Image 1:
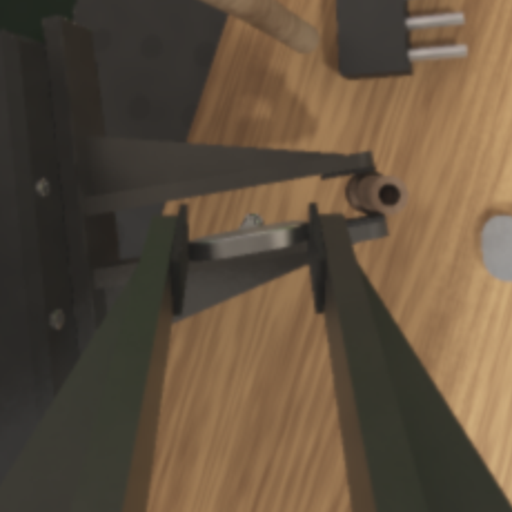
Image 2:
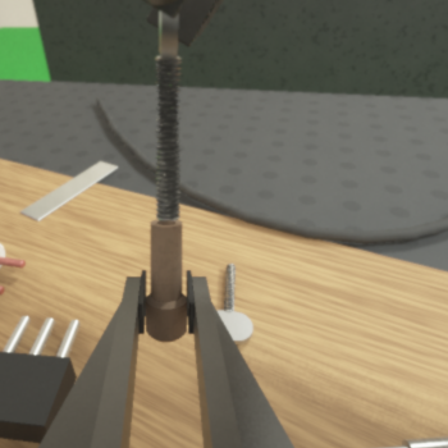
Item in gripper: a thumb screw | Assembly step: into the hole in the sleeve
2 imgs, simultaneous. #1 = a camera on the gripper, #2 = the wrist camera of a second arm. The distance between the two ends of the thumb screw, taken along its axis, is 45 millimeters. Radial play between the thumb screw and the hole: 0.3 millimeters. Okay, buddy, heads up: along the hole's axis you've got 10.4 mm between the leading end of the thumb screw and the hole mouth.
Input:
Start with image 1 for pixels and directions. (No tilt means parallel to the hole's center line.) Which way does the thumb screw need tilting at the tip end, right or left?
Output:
Left

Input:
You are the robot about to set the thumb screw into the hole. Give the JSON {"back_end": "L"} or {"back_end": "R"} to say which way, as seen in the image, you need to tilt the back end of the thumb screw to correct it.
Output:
{"back_end": "R"}

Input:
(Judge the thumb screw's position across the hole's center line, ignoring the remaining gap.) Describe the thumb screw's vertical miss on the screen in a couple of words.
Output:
Too far down

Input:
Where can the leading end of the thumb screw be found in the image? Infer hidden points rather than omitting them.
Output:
(253,223)

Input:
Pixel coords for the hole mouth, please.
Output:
(389,194)

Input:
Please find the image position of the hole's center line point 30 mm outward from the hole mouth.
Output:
(420,198)

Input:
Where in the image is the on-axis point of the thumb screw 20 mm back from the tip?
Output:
(251,231)

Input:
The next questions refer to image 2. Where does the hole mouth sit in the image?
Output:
(166,222)

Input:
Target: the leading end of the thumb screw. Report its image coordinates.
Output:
(168,218)

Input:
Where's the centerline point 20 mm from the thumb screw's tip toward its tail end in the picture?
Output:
(168,116)

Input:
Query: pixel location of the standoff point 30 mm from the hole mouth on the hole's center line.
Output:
(166,119)

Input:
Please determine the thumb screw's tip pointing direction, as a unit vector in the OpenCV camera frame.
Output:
[0.00, 0.98, 0.18]

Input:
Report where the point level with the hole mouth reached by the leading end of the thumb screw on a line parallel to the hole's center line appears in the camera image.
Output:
(168,268)

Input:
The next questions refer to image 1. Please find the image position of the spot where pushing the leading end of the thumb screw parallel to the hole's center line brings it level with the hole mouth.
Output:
(252,220)

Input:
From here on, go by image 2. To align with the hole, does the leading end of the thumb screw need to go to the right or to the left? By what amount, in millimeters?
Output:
0.4 mm left
